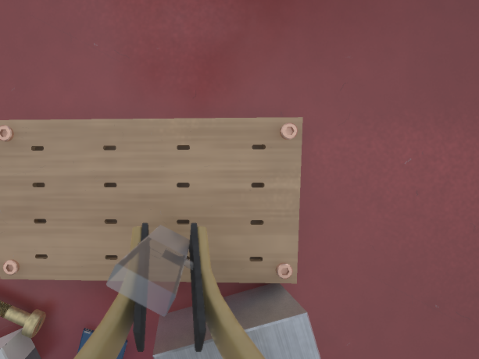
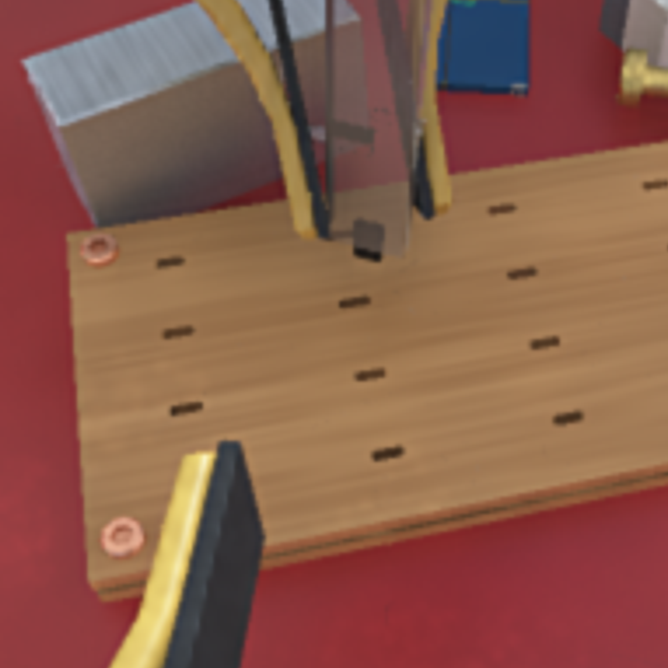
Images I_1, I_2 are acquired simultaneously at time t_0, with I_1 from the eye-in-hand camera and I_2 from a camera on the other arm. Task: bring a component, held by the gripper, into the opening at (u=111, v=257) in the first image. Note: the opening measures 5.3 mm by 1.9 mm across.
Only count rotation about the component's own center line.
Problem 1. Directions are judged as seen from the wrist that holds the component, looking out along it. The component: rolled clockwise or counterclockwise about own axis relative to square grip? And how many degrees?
Clockwise, 26.4°
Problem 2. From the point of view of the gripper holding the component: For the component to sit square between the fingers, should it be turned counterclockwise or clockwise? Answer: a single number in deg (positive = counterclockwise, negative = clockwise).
26.4
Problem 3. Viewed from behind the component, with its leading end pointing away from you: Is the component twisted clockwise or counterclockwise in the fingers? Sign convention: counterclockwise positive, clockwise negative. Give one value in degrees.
-26.4
